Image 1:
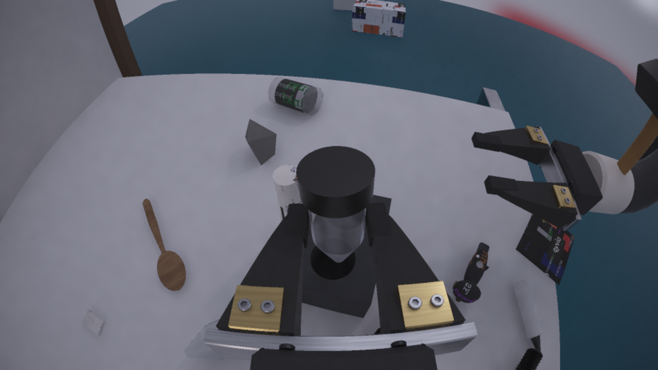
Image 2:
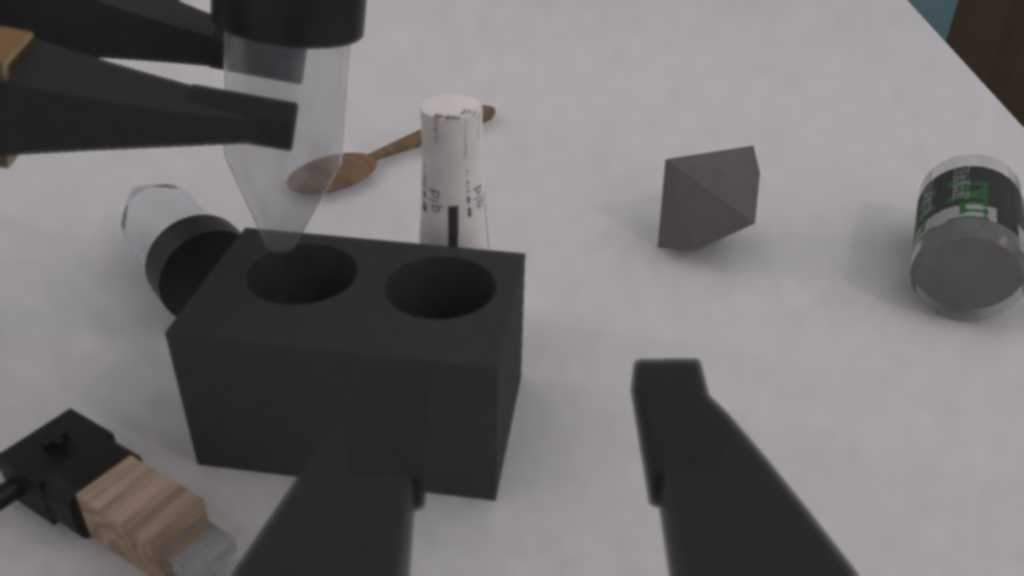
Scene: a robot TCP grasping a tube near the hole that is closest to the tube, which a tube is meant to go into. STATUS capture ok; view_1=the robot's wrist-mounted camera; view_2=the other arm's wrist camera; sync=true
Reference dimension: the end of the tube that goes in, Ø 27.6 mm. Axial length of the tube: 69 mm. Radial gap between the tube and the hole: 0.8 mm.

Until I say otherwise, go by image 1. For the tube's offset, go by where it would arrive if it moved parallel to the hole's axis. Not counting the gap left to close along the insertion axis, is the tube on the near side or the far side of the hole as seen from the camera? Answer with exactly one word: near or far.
near

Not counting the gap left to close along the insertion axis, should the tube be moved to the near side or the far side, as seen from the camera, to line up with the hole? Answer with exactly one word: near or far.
far

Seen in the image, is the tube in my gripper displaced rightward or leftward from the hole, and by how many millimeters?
Rightward, 3.6 mm

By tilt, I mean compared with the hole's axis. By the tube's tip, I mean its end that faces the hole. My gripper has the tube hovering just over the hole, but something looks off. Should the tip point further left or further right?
Further left.

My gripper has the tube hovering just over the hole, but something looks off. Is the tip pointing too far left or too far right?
Too far right.

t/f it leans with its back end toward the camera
false

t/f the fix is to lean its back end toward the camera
true

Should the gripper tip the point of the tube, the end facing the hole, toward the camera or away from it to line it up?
Away from it
